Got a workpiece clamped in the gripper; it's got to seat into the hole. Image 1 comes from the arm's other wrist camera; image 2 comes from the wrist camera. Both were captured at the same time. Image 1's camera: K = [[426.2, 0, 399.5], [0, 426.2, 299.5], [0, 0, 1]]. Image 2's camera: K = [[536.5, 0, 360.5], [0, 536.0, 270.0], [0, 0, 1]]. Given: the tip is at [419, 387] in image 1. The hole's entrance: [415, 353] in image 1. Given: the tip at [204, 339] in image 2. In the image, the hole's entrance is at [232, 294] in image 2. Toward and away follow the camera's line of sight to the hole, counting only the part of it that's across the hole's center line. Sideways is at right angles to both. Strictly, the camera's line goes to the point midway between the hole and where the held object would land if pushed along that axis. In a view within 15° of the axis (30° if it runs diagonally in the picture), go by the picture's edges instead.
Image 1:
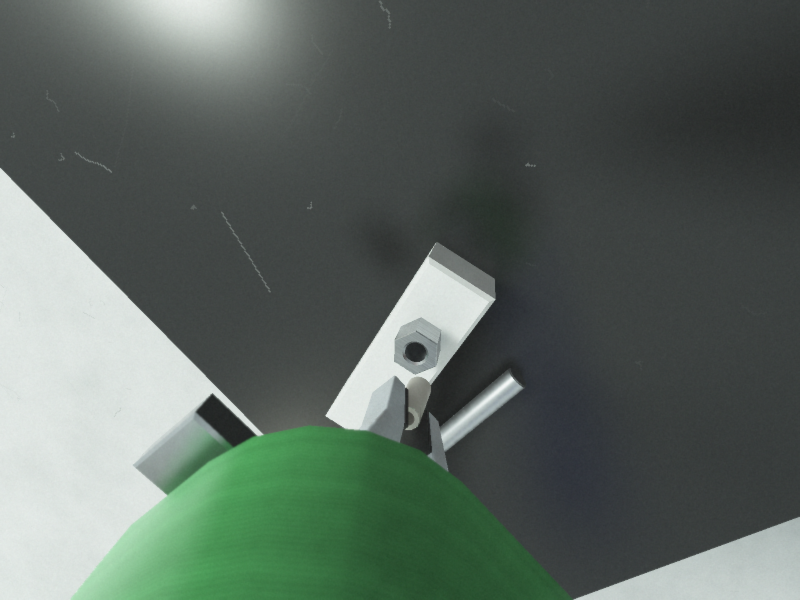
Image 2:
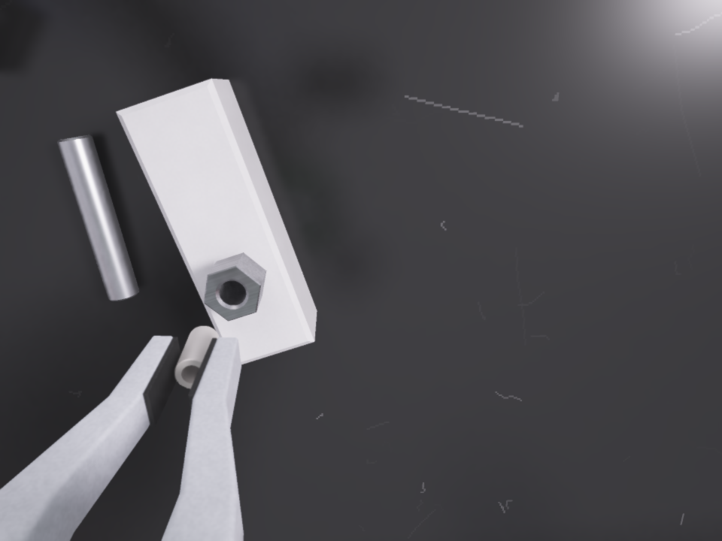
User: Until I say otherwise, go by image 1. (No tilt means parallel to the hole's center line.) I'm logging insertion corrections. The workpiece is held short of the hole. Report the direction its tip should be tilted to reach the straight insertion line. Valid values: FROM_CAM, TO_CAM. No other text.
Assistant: TO_CAM
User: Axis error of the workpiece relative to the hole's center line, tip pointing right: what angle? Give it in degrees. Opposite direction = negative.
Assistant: 3
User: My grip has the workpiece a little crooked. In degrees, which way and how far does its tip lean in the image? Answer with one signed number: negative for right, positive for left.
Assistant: -3°
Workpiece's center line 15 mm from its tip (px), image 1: [409, 411]
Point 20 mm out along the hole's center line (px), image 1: [405, 379]
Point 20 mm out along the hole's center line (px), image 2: [219, 320]
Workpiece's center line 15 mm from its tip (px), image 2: [194, 366]
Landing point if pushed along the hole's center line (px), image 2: [221, 305]
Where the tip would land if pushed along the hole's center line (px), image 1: [428, 355]
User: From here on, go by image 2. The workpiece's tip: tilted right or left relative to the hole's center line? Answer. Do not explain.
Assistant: Left
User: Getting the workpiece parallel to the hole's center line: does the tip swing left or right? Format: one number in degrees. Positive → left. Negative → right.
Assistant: -4
